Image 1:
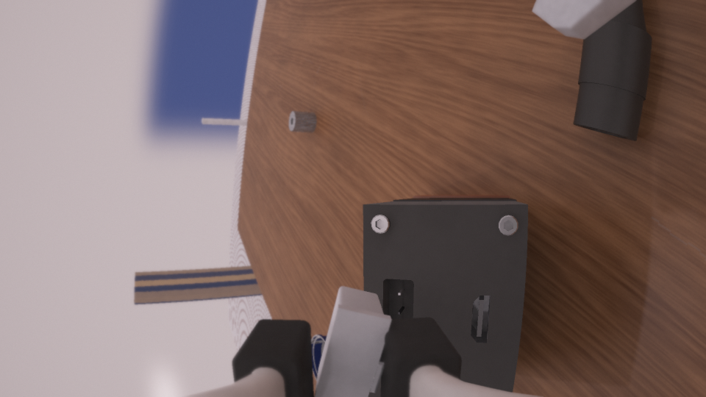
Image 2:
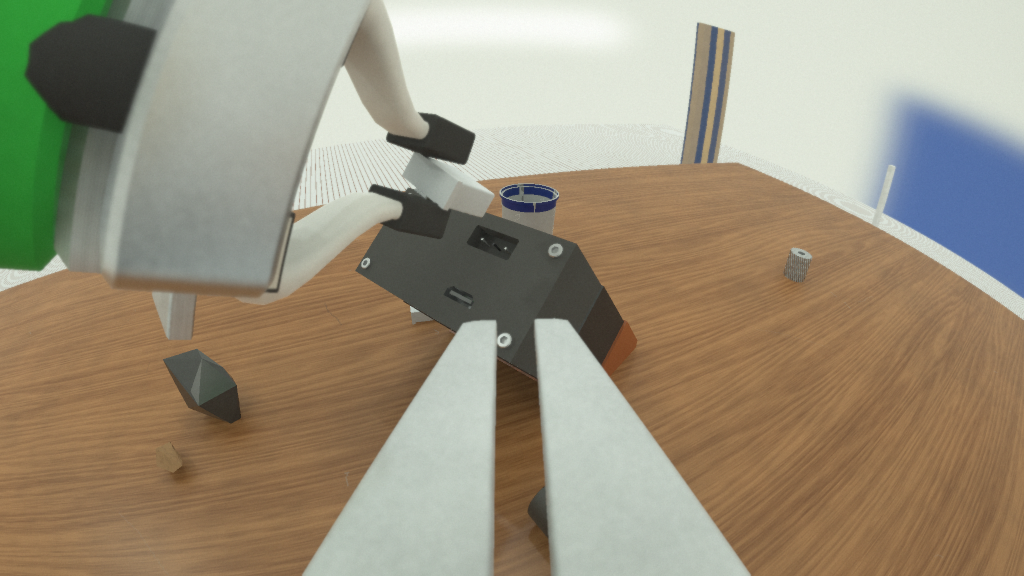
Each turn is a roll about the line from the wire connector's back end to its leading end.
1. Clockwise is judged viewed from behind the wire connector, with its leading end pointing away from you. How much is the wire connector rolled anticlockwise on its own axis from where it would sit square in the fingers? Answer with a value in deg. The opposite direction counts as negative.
-15
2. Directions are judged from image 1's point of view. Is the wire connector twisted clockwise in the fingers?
Yes
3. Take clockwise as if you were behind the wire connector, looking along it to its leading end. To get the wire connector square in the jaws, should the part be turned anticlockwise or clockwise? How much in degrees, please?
15 degrees anticlockwise
